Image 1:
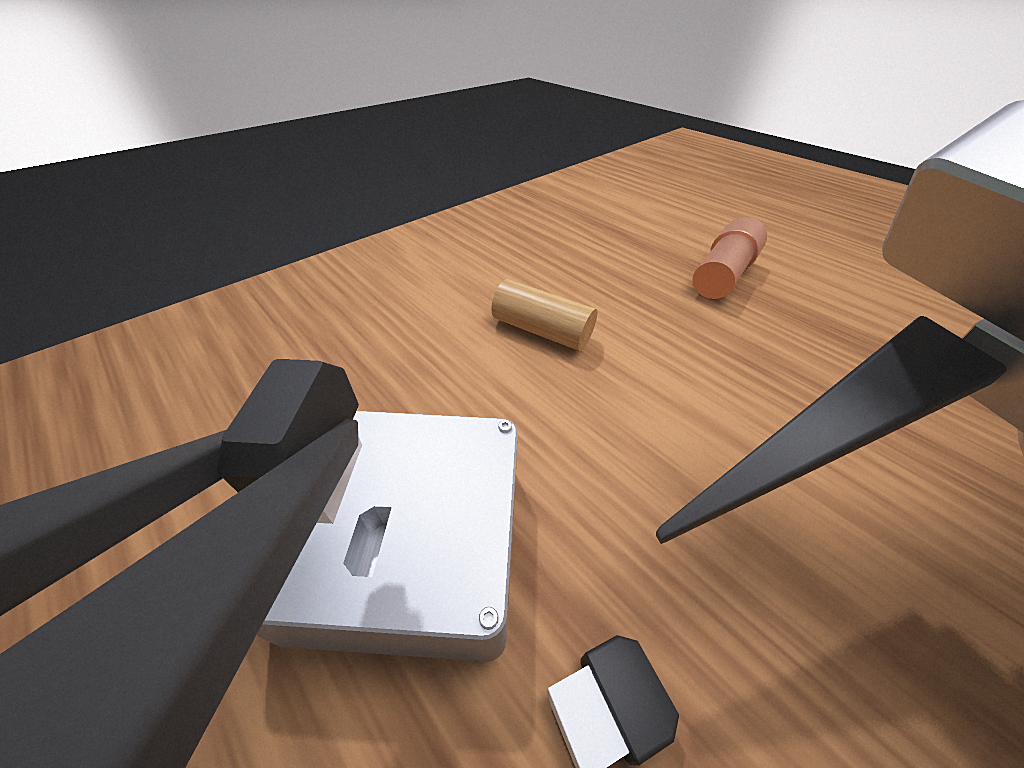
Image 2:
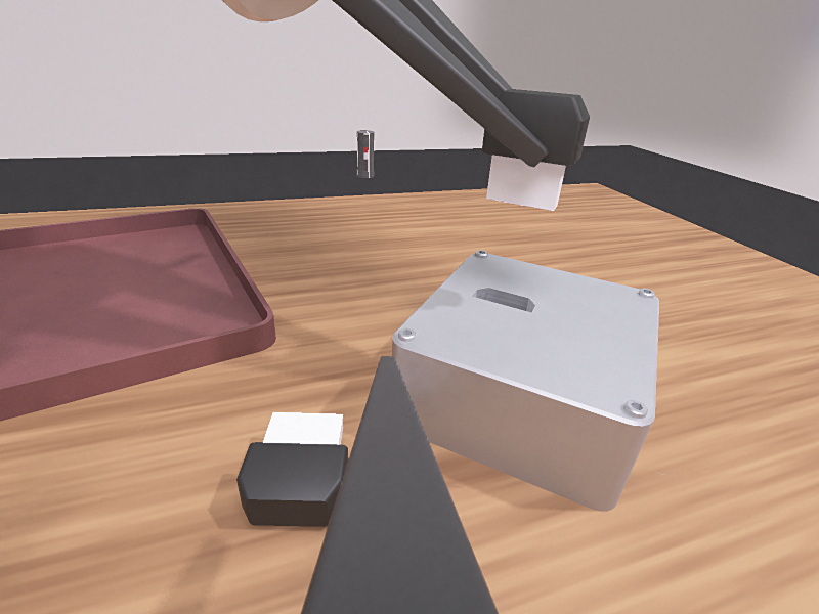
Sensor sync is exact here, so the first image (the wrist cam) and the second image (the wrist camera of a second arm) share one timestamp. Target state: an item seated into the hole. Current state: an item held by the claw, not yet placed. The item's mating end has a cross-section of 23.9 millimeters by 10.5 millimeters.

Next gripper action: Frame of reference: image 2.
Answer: It's lined up and straight, so slide it straight in.
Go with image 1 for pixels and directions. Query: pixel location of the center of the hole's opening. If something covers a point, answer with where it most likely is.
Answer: (367, 539)
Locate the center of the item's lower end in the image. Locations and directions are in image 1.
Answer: (330, 480)
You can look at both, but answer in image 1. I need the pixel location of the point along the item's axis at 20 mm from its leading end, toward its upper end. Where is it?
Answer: (303, 438)
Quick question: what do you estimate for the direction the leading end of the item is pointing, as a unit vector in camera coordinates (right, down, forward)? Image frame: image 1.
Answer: [-0.01, 0.68, 0.74]
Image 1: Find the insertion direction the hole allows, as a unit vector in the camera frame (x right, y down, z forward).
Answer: [-0.01, 0.68, 0.73]
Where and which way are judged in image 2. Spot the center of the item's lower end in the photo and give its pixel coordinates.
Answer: (522, 201)
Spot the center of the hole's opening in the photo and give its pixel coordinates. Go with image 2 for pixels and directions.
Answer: (504, 298)
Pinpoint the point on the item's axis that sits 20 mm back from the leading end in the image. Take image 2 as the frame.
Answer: (533, 142)
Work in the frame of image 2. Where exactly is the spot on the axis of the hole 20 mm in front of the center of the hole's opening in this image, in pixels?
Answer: (513, 252)
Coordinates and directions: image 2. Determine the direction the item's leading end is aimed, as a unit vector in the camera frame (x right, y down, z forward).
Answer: [-0.05, 0.86, 0.51]
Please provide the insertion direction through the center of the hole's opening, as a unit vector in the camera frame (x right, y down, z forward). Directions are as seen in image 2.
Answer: [-0.05, 0.86, 0.51]
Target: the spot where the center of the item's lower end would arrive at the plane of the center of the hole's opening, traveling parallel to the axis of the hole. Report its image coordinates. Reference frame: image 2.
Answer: (505, 298)
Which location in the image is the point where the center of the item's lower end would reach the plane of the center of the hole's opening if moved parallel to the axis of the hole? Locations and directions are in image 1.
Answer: (367, 539)
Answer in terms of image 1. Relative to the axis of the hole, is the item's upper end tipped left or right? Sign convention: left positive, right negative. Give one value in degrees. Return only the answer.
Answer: 0
